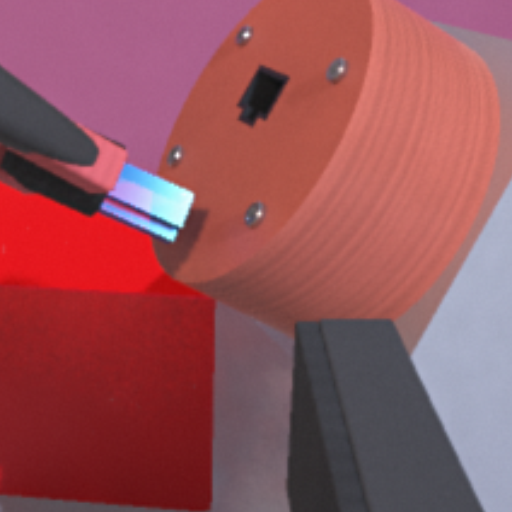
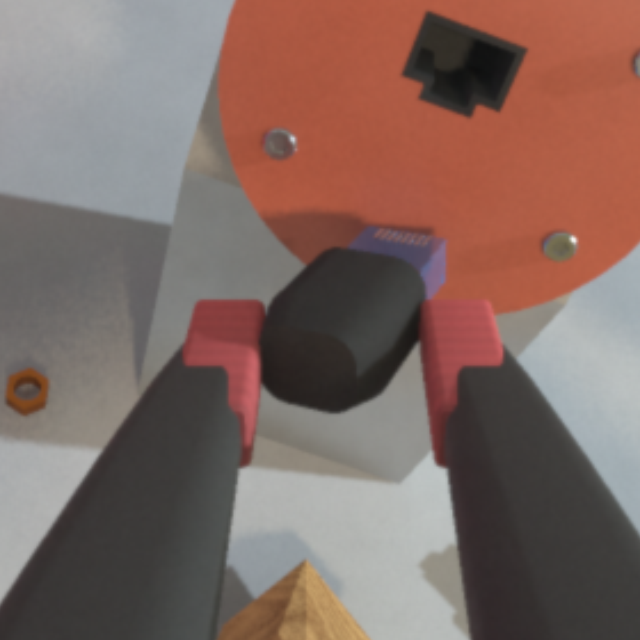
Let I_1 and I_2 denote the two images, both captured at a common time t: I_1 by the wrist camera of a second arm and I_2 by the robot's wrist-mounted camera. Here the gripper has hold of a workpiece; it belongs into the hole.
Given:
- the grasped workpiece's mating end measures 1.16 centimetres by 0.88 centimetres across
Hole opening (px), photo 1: (262, 91)
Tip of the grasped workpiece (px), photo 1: (182, 215)
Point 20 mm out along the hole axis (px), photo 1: (177, 41)
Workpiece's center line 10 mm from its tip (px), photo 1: (133, 193)
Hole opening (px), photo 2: (463, 62)
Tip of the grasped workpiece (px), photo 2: (406, 252)
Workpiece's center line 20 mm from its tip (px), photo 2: (354, 313)
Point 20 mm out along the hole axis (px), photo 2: (468, 106)
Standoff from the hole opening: 3.0 mm
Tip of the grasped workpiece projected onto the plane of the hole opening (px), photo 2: (407, 244)
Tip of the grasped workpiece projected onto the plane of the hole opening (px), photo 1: (195, 222)
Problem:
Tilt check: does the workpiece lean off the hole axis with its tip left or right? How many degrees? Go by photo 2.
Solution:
Right, 18°
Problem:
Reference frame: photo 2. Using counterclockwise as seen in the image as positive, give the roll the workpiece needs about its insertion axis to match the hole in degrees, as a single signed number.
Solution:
-20
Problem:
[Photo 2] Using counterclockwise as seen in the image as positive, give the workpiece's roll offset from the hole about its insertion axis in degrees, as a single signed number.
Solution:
20
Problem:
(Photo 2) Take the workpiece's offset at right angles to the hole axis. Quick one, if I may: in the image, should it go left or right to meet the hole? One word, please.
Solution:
right
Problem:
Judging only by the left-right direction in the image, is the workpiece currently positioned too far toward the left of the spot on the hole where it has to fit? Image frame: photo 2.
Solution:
Yes
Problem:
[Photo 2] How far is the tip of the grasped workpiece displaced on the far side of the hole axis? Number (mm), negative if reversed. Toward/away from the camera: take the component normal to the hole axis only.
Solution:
26.6
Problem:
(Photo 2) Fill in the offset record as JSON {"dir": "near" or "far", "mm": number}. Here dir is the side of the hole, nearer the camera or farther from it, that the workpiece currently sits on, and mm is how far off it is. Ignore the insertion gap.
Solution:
{"dir": "far", "mm": 26.6}
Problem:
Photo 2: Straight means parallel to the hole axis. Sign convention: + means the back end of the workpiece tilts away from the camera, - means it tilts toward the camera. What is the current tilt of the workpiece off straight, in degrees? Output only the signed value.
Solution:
-2
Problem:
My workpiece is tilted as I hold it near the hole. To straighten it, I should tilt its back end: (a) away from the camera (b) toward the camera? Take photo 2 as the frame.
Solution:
a
